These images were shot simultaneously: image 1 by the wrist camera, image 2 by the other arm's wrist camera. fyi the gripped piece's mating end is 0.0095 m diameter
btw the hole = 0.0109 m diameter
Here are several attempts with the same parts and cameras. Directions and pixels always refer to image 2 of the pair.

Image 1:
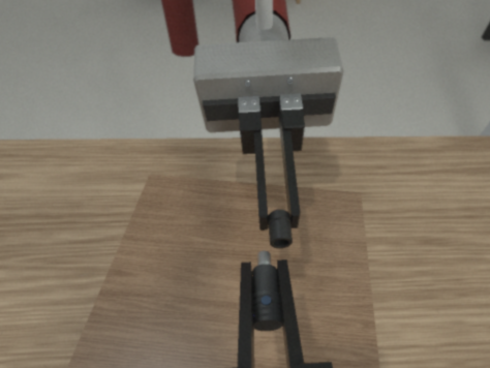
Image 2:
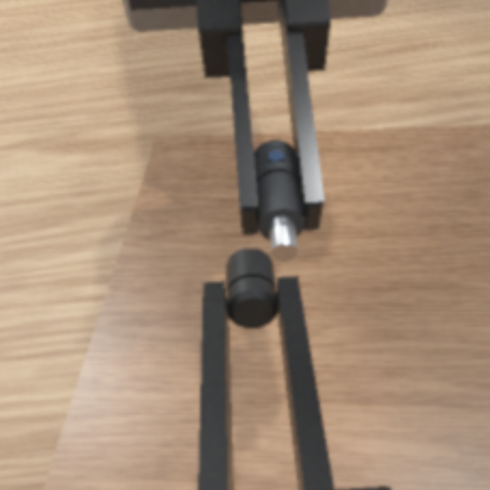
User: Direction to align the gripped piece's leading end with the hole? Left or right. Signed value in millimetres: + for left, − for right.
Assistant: 12.4

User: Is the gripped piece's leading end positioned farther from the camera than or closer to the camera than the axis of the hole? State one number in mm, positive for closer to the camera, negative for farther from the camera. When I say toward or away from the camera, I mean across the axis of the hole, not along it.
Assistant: -1.2

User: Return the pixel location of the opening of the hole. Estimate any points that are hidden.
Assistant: [249, 267]

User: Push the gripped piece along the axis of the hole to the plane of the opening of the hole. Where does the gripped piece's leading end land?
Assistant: [286, 265]

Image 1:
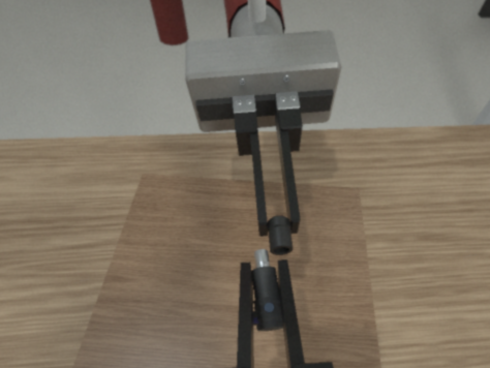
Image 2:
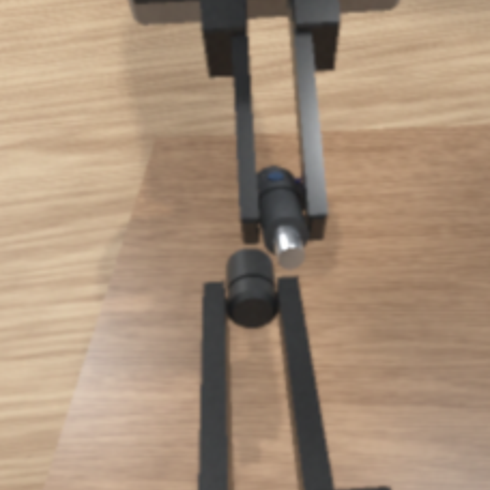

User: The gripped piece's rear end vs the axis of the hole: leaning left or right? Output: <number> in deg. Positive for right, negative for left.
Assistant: -3

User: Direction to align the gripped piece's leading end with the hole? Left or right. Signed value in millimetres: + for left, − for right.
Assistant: 14.2

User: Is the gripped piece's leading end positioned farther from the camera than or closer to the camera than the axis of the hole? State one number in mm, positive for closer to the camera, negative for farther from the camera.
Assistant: 1.3

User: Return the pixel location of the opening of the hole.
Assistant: [249, 267]

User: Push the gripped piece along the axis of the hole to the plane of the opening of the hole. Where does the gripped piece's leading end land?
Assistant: [291, 258]
